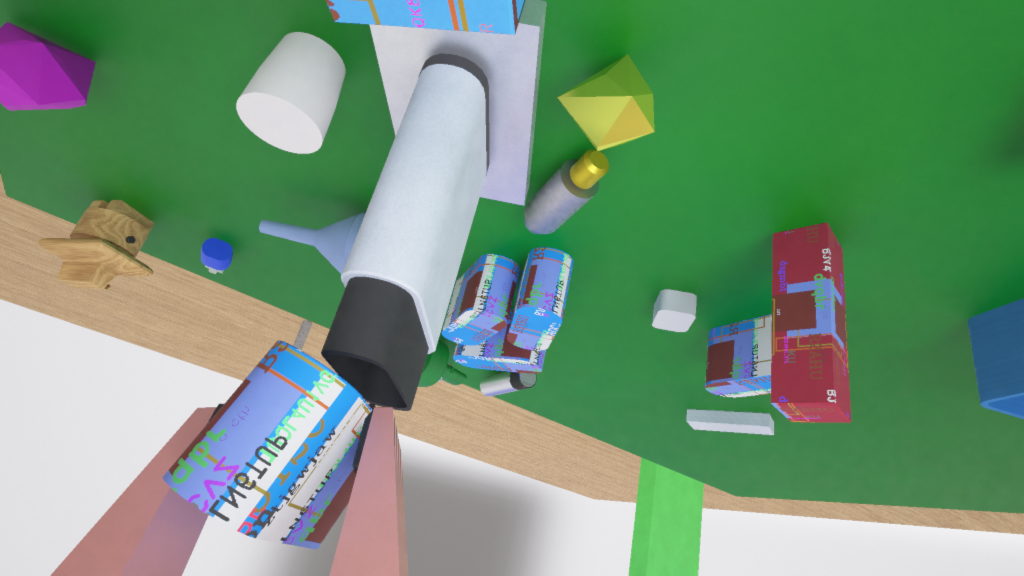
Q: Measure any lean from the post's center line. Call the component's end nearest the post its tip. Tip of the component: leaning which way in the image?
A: Right

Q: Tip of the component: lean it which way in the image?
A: Left

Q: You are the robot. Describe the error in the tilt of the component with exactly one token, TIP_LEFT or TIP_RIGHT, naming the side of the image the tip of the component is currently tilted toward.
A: TIP_RIGHT

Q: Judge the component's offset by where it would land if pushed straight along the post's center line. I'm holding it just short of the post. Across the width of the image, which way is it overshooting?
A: To the left.

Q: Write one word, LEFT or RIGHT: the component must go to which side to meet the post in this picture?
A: RIGHT

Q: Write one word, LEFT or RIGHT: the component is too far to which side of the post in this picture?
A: LEFT

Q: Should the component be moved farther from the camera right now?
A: Yes
